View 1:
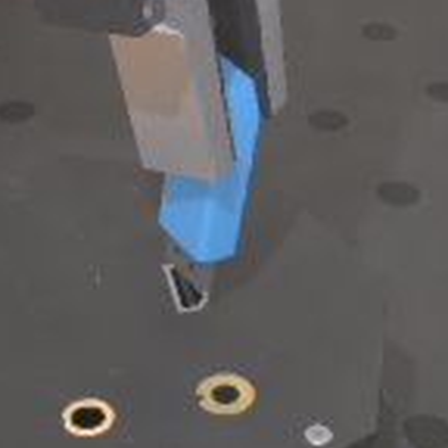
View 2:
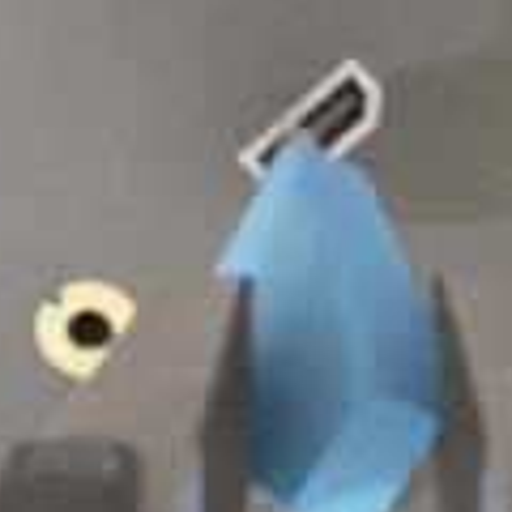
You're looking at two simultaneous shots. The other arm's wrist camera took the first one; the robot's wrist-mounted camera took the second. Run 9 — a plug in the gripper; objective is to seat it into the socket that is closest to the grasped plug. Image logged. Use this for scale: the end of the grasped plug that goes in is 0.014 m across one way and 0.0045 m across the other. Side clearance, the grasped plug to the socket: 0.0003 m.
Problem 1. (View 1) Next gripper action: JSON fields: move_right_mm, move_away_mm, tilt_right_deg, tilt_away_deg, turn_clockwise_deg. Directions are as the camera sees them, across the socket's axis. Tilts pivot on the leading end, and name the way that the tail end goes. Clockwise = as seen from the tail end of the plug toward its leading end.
{"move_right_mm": -0.8, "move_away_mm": 5.7, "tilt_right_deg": -8, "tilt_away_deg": -2, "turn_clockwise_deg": 20}
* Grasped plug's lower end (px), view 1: (190, 272)
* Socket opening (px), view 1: (187, 286)
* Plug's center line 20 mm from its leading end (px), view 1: (203, 194)
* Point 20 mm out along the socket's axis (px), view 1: (185, 212)
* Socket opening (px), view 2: (317, 131)
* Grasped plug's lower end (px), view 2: (278, 187)
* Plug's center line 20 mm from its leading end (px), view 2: (306, 279)
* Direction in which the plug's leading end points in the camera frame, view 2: [-0.17, -0.39, 0.90]
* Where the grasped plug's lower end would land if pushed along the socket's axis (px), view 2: (276, 162)
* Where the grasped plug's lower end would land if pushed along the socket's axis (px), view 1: (190, 302)
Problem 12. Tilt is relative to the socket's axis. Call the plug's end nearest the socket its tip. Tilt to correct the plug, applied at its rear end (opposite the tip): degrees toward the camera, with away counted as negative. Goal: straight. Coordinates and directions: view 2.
6.7°
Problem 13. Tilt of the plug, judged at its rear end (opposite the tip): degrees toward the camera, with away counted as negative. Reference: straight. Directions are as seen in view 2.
-6.7°
